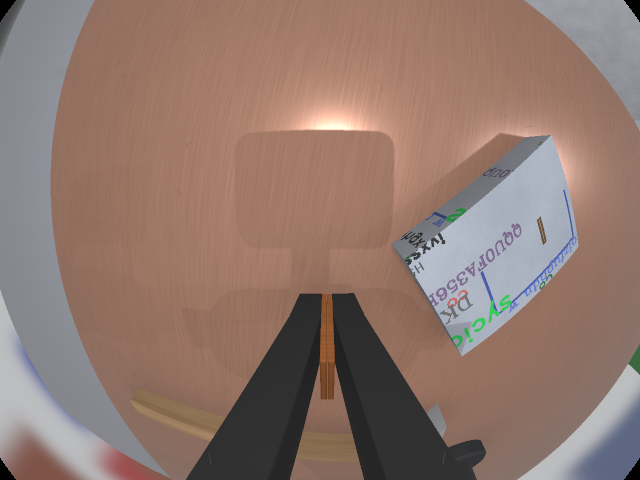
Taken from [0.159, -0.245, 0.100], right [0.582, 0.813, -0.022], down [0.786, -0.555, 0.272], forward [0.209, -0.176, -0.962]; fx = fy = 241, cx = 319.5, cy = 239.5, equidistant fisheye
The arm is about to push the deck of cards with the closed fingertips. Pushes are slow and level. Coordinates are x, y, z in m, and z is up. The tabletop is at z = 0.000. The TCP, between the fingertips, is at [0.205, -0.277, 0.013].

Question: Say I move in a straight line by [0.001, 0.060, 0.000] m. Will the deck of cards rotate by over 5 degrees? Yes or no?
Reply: Yes

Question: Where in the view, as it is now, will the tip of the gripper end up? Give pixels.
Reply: [447, 236]

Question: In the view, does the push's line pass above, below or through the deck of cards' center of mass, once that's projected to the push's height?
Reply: Above it
